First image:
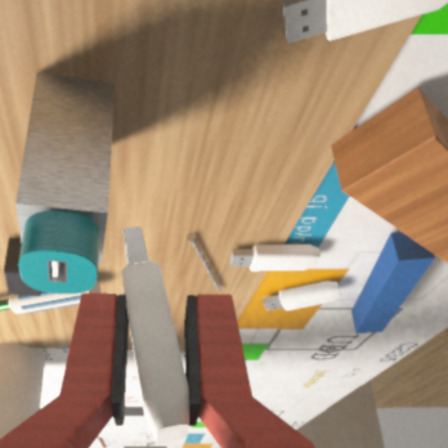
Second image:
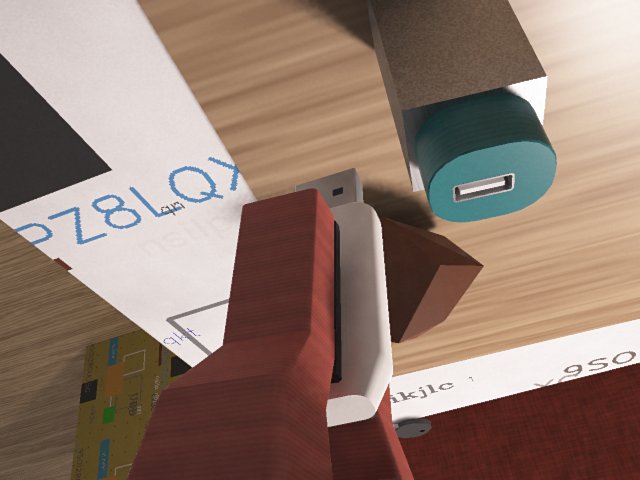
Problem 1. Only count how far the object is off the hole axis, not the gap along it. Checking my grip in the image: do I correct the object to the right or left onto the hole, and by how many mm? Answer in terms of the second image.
Right, 29 mm
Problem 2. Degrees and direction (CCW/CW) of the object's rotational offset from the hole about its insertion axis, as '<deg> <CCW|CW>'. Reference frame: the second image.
10 CCW
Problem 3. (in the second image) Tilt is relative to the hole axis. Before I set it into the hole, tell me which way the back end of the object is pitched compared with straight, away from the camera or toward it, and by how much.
Toward the camera by 10°
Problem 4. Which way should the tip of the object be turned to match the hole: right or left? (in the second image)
Left
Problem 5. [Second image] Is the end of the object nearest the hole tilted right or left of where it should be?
right
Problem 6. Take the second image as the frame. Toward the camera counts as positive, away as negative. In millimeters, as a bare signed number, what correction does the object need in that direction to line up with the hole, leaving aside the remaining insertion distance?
-22
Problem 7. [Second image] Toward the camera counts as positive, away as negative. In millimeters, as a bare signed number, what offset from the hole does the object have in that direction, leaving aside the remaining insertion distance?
22
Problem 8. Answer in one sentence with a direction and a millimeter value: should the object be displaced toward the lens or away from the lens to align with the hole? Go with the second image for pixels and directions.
It should be displaced 22 mm away from the lens.
